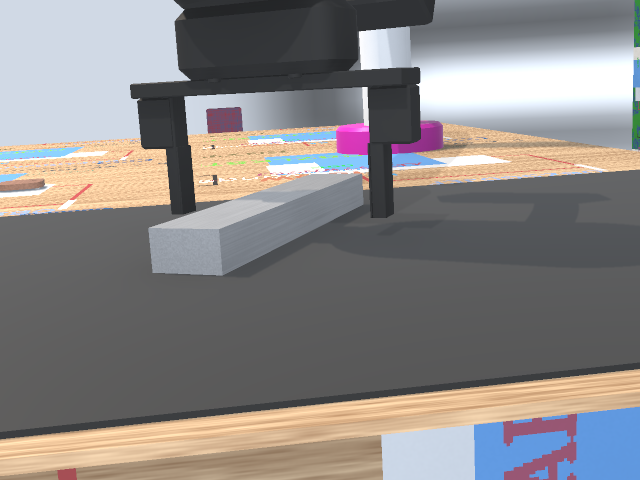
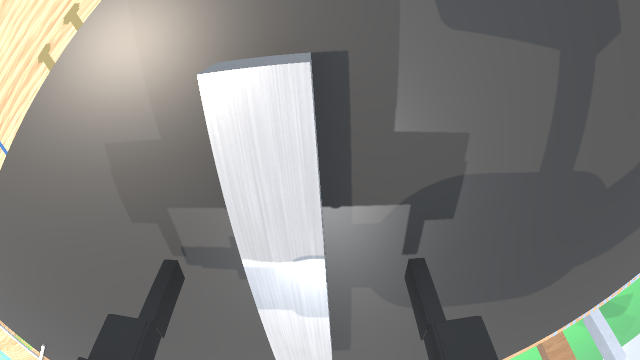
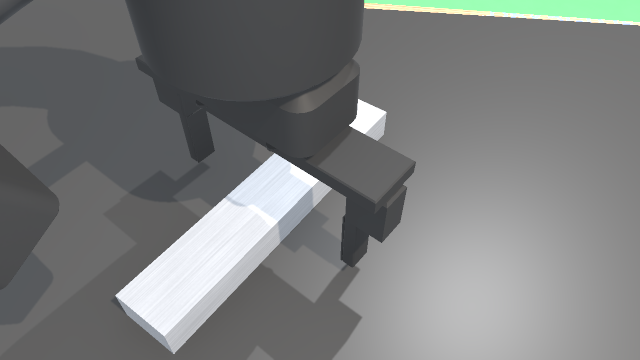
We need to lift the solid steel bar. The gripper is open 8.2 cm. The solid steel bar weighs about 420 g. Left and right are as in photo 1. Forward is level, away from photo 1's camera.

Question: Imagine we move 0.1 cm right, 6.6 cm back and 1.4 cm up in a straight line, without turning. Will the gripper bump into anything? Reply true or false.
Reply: false
